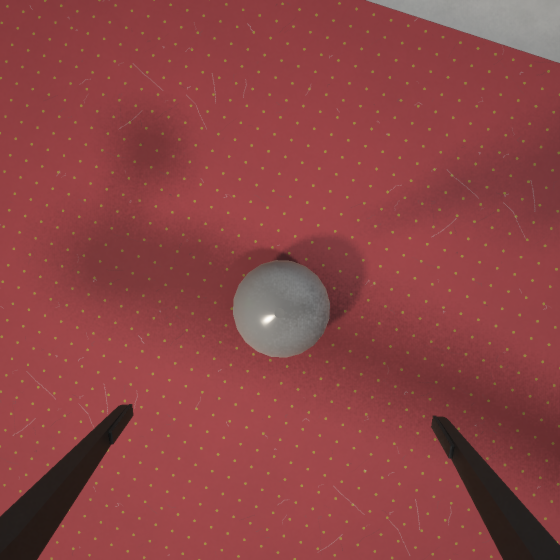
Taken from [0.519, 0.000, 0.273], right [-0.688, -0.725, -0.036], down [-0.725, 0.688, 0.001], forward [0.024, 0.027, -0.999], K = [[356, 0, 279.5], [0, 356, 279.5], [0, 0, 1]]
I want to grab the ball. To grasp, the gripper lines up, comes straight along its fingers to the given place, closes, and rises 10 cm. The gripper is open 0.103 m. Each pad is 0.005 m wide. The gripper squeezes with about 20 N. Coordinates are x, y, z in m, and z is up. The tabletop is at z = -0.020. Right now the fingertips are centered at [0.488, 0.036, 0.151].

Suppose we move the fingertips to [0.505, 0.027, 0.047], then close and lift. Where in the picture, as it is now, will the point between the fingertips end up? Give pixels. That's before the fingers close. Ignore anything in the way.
[276, 324]

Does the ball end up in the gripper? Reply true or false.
false
